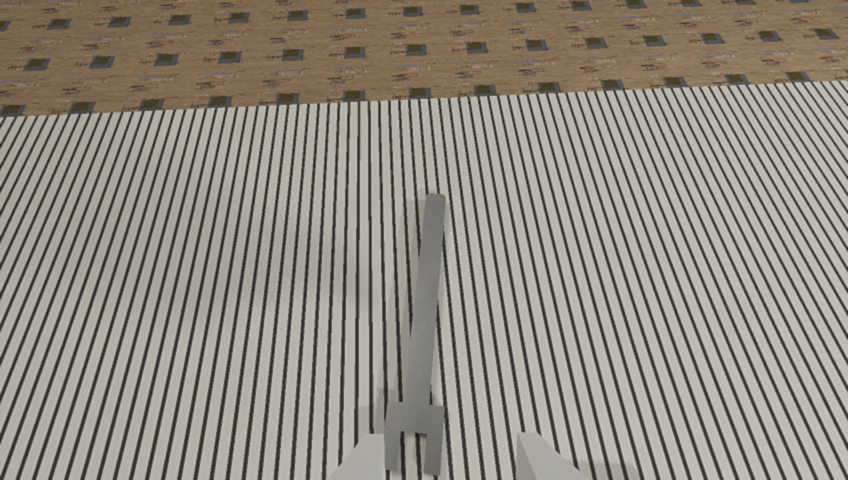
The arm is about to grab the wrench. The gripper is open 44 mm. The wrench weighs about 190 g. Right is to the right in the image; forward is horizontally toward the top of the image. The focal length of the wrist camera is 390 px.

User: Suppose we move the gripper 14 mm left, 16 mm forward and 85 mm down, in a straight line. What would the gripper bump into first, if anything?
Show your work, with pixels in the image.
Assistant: Path of the gripper's tip: (450, 454) to (413, 414)
Height above the table: 97 mm to 12 mm
Nothing is in the way.
Answer: Nothing

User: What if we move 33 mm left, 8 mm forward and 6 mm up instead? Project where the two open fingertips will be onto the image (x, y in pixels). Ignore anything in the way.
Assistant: (283, 428) and (417, 426)

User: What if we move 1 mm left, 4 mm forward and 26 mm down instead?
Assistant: (388, 440) and (498, 439)

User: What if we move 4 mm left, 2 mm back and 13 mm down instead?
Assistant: (376, 460) and (498, 458)

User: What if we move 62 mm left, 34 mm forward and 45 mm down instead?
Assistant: (264, 369) and (357, 368)
